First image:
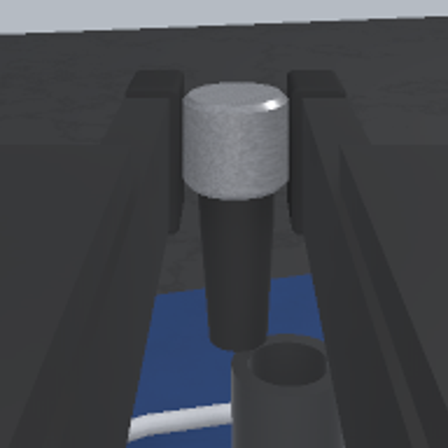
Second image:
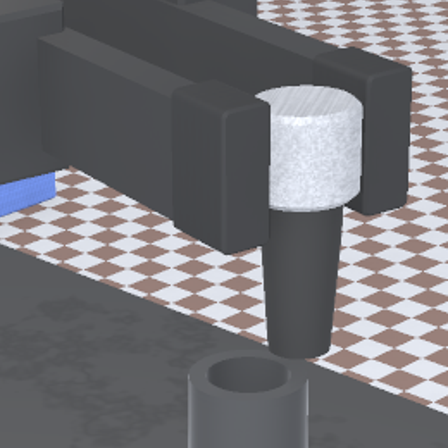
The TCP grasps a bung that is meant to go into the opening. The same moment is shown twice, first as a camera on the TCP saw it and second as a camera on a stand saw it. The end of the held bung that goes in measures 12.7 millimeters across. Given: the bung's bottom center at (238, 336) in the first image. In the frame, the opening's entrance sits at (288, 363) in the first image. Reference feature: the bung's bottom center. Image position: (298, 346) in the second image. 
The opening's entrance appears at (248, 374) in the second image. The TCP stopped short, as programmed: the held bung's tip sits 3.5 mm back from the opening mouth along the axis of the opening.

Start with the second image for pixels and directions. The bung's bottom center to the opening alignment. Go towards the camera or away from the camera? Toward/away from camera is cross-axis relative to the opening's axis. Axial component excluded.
towards
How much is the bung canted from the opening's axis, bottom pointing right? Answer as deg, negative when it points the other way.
0
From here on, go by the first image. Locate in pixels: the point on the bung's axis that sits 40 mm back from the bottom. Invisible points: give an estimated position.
(235, 100)
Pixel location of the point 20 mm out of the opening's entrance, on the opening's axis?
(287, 243)
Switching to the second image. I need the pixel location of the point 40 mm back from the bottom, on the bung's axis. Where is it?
(303, 108)
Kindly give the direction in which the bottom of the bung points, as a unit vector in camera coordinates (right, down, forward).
[0.07, 0.90, 0.42]
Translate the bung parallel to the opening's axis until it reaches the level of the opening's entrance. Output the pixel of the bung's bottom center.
(298, 366)
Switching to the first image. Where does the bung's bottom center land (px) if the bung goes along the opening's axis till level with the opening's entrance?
(238, 356)
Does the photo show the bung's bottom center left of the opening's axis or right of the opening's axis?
left
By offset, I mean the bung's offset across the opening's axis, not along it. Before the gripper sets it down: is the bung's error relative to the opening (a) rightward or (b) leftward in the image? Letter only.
b
